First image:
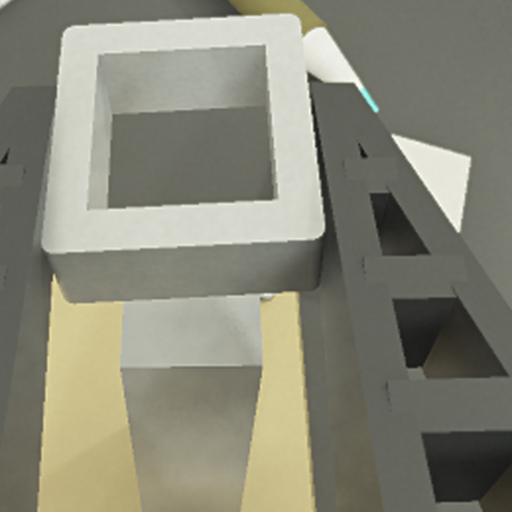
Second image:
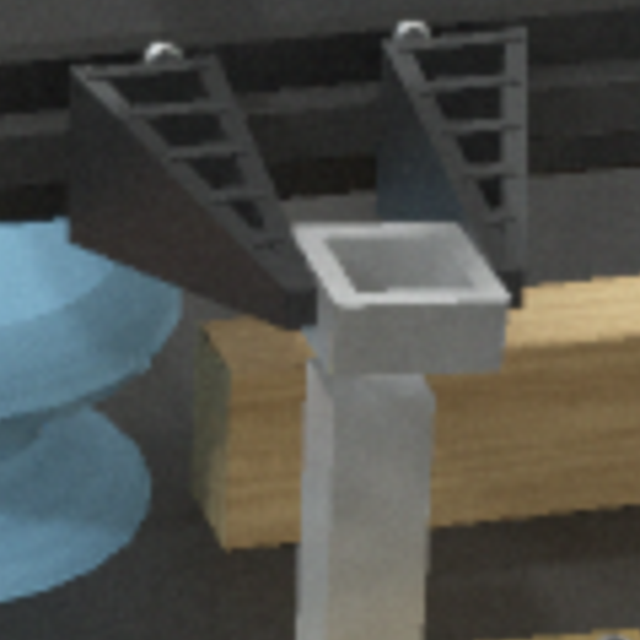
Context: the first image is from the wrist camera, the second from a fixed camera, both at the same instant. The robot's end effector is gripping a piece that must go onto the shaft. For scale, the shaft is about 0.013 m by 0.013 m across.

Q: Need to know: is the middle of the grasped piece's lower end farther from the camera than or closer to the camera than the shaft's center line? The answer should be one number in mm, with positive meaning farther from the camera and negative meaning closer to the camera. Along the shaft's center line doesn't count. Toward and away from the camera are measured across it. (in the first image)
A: +6.8
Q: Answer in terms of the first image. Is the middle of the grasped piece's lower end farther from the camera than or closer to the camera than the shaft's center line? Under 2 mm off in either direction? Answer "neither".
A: Farther
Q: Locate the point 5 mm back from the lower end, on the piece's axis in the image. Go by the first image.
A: [186, 152]
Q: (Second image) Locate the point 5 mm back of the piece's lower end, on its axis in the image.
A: [393, 298]
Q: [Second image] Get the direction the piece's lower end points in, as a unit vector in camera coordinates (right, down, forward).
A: [-0.02, 0.91, 0.41]
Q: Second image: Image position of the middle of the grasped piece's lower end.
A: [389, 334]
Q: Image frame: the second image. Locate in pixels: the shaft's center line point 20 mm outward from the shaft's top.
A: [376, 235]
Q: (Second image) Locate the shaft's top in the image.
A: [370, 377]
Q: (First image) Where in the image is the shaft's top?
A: [191, 295]
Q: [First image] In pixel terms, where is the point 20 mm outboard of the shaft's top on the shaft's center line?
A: [191, 191]
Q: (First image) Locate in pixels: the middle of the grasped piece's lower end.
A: [190, 180]
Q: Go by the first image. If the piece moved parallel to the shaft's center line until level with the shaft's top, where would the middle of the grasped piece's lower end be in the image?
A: [190, 227]
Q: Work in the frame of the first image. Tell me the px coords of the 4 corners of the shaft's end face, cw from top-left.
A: [126, 231], [256, 230], [263, 365], [119, 367]
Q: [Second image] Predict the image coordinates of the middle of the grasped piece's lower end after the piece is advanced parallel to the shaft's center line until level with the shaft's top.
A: [386, 402]
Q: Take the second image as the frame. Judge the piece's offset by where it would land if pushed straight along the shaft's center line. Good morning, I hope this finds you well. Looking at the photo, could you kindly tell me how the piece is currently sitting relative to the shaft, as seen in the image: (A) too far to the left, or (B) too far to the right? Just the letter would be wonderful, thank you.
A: B
